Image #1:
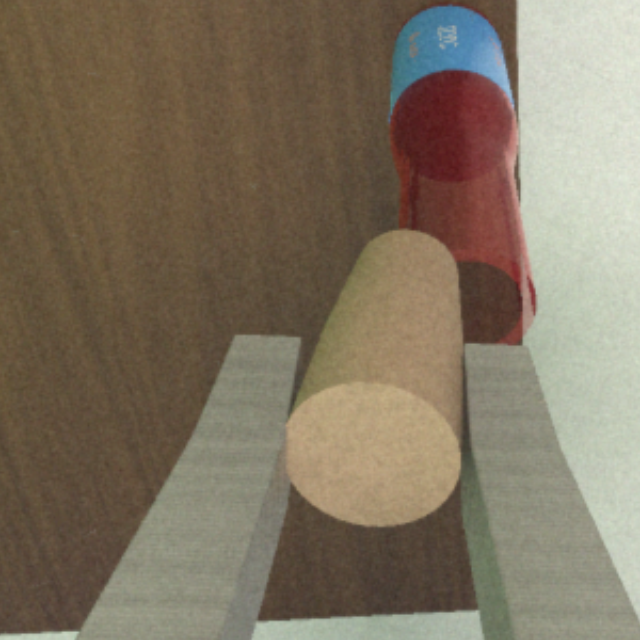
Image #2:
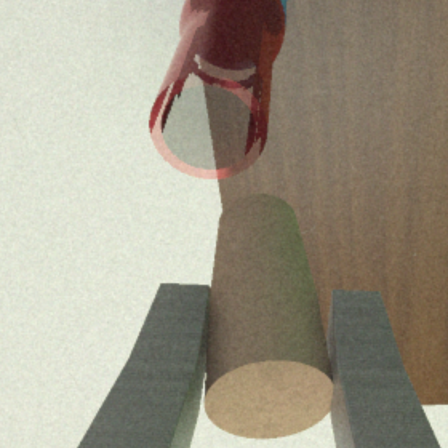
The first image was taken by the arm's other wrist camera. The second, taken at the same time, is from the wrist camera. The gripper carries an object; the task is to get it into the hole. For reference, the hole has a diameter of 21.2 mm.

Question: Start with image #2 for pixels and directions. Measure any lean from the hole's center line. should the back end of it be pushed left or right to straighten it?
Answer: left
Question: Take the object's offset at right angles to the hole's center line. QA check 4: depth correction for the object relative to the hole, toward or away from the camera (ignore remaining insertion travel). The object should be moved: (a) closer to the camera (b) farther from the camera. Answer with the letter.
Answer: a
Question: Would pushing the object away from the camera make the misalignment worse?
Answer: Yes
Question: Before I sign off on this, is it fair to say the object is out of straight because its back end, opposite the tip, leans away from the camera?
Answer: Yes
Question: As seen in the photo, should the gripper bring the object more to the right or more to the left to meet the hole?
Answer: It should bring it more to the left.
